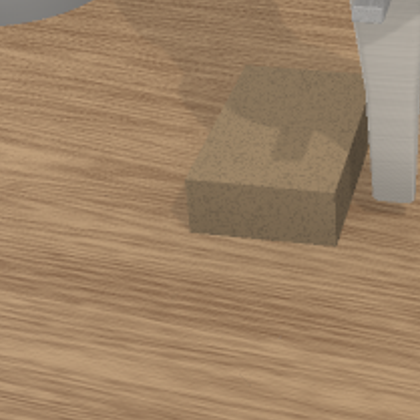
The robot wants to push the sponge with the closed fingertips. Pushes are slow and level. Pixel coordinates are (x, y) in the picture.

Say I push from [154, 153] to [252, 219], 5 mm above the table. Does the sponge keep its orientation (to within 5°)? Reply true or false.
false
